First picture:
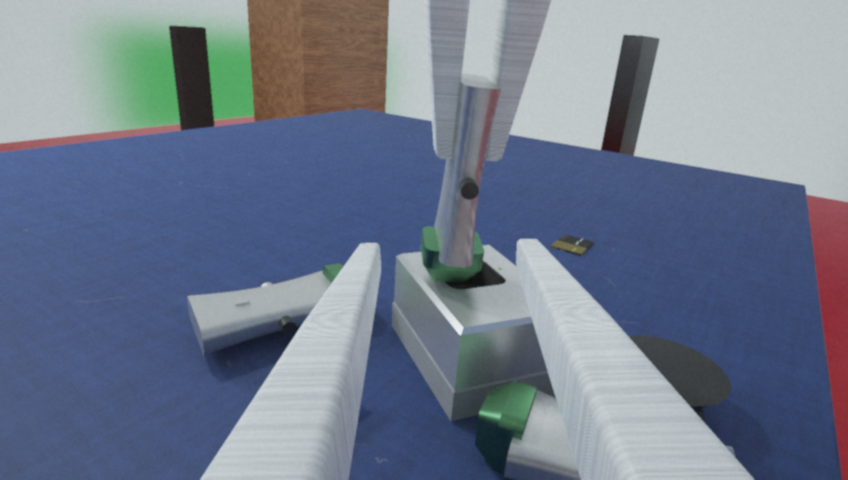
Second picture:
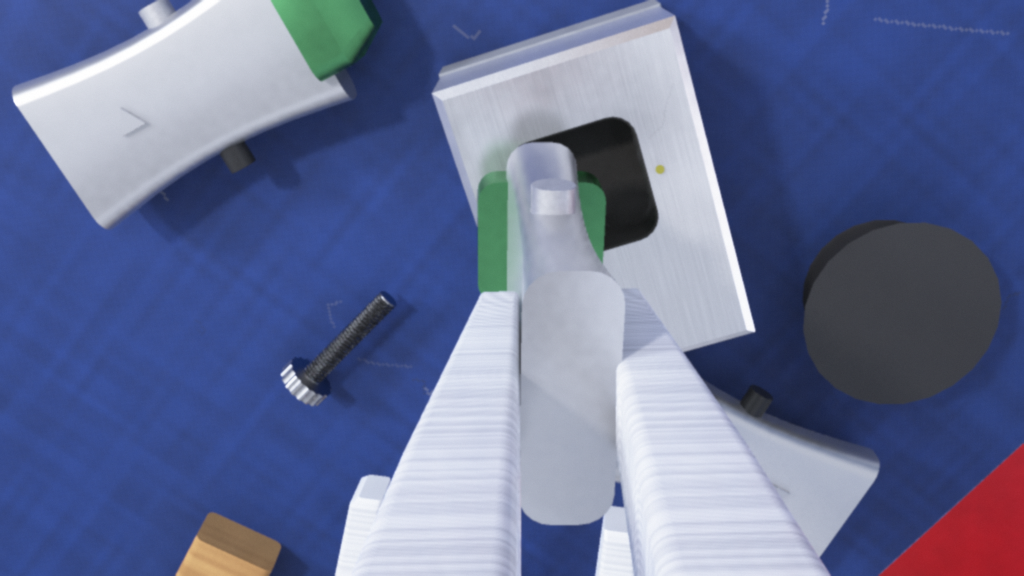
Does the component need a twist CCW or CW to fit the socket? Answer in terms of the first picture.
It needs an 18° twist CCW.

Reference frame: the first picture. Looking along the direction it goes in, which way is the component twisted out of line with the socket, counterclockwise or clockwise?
It's twisted 18° clockwise out of line.

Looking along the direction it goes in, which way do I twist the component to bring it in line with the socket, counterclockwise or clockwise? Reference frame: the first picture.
Twist it 18° counterclockwise.

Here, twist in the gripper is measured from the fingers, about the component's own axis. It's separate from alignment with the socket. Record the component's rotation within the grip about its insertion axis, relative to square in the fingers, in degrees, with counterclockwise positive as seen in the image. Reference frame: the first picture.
-2°

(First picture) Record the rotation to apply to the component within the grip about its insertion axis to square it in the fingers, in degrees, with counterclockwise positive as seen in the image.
+2°

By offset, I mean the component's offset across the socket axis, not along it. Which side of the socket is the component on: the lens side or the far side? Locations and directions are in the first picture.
the lens side

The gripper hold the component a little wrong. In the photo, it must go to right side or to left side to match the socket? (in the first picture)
Right side

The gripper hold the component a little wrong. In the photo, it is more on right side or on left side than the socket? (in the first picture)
Left side

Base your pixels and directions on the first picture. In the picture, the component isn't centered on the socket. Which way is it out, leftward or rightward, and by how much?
Leftward, 9 mm

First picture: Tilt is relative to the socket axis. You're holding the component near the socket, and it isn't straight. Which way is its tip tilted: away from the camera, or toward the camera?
away

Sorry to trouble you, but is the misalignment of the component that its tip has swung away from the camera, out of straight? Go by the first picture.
Yes

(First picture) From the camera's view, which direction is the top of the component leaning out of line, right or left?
Right

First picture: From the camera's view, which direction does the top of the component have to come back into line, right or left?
Left

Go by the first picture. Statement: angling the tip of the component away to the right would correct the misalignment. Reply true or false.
true
